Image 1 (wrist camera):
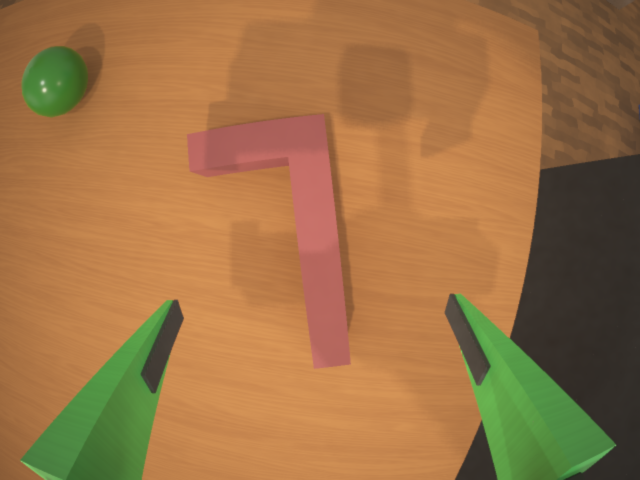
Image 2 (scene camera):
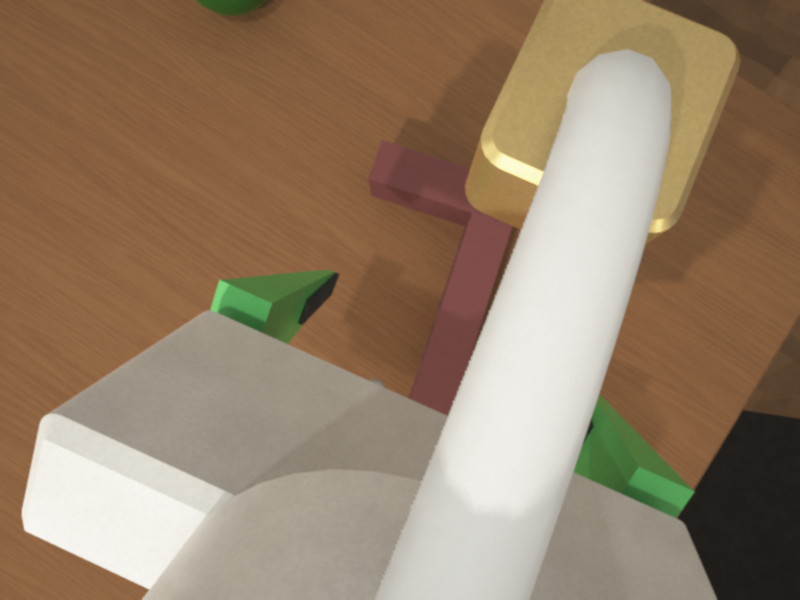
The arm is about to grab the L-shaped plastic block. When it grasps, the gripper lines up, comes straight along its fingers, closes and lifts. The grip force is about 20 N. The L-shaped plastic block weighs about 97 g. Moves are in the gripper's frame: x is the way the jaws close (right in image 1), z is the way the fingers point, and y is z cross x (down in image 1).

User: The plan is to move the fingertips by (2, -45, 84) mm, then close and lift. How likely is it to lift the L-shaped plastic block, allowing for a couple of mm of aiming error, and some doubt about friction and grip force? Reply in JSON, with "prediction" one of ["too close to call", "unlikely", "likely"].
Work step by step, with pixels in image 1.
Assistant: Open fingertips: (223, 130) and (405, 127)
Their height above the table: 26 mm
Way in: a finger hits the L-shaped plastic block at (218, 141).
Answer: {"prediction": "unlikely"}
